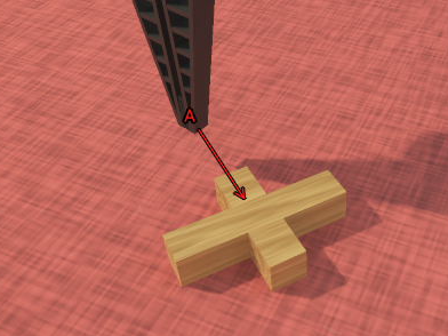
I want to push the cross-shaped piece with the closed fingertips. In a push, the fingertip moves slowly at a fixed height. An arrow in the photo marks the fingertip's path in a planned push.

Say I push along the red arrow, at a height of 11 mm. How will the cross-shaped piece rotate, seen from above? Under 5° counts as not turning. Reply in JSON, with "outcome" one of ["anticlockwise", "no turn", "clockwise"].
{"outcome": "no turn"}
